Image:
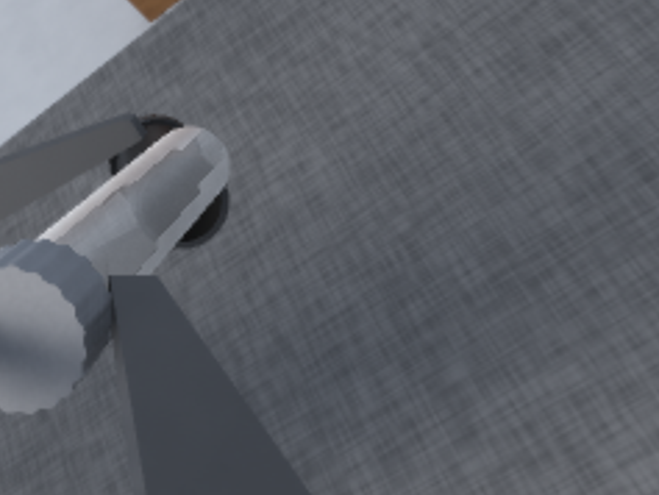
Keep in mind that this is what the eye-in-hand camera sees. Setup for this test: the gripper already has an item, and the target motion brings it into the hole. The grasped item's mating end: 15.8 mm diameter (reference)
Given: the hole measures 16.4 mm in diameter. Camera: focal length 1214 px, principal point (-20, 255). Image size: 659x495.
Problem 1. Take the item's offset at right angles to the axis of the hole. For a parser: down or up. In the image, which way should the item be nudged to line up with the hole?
down

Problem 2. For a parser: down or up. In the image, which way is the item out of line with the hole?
up

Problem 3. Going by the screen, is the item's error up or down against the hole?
The error is up on the screen.

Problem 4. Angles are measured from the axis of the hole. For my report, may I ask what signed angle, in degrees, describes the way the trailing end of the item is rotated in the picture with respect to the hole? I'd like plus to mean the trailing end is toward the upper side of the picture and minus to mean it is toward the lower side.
-3°

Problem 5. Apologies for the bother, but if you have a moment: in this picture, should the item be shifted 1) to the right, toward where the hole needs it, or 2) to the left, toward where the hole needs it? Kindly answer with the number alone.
2

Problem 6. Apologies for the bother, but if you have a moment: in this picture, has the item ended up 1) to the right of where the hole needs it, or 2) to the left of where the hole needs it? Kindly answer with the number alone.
1

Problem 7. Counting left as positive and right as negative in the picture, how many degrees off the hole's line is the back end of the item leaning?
20°
